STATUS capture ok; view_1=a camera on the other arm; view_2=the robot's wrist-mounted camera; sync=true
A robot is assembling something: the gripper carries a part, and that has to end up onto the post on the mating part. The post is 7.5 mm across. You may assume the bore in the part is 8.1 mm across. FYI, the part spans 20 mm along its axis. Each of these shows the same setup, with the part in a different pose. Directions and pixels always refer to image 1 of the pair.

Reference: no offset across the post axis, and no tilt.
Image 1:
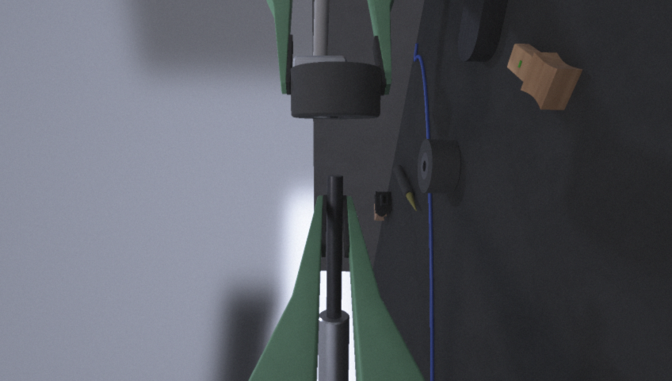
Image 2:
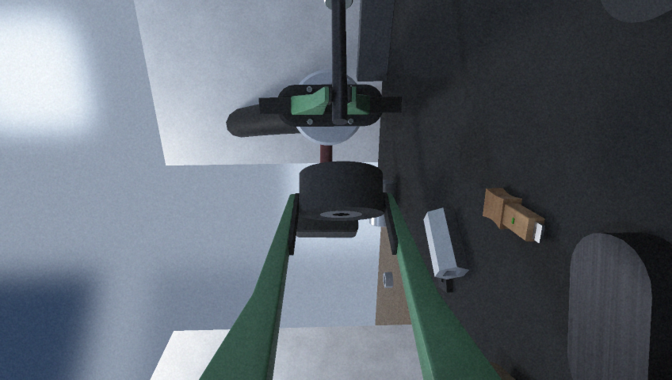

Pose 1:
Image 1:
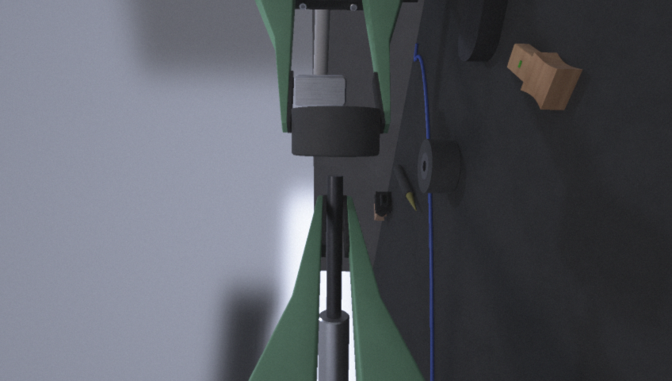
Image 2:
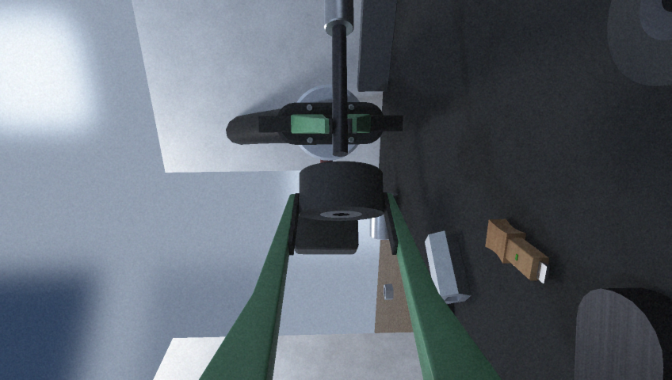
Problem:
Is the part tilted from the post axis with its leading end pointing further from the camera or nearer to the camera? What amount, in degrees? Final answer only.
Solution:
0°

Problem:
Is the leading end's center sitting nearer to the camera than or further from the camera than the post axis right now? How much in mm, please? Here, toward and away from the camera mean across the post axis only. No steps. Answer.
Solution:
0.1 mm nearer

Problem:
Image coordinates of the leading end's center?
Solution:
(335, 154)

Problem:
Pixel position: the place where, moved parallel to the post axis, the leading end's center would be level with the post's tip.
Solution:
(335, 175)

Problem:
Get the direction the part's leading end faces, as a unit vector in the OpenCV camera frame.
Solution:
[-0.01, 0.99, 0.16]
